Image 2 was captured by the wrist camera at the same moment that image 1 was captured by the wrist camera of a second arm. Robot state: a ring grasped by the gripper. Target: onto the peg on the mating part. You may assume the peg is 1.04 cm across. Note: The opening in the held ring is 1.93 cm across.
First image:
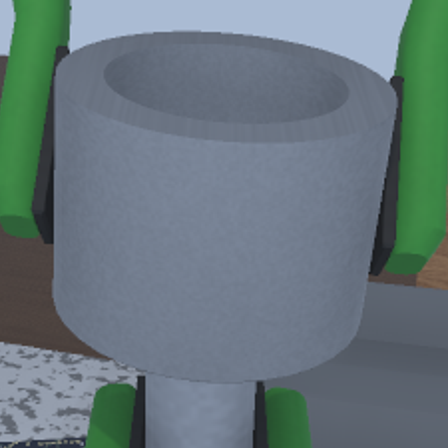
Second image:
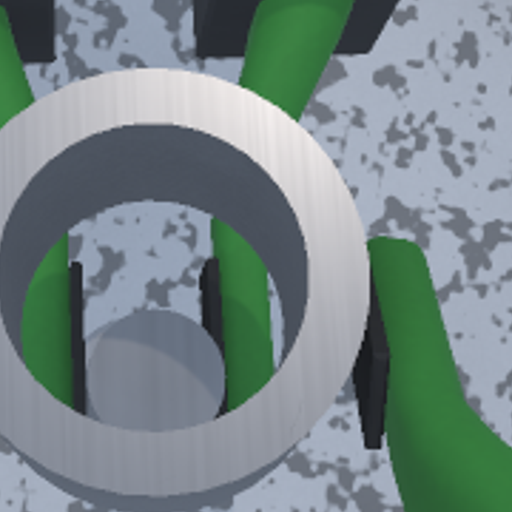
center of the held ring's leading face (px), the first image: (207, 298)
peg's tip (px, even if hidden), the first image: (202, 314)
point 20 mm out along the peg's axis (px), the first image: (208, 96)
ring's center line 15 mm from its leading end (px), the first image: (221, 135)
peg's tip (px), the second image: (156, 378)
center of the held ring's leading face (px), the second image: (151, 328)
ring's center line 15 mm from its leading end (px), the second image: (152, 287)
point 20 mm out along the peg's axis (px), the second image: (175, 366)
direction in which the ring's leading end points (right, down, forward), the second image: [0.03, 0.32, 0.95]
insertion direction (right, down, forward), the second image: [-0.03, 0.22, 0.98]
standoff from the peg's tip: 3.1 mm
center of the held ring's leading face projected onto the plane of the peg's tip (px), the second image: (149, 330)
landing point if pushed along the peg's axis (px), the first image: (206, 331)

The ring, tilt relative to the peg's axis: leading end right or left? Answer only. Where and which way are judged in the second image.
right

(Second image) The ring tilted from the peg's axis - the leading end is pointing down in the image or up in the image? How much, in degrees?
down, 6°

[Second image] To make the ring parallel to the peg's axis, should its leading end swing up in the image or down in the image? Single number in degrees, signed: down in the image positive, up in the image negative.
-6

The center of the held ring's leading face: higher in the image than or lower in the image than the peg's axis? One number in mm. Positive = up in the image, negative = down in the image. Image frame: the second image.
3.5

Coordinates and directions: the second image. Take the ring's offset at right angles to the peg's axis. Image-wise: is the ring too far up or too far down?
Too far up

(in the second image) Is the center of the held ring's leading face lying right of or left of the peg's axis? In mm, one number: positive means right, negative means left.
-0.5

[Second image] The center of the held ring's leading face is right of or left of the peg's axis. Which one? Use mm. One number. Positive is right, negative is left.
-0.5
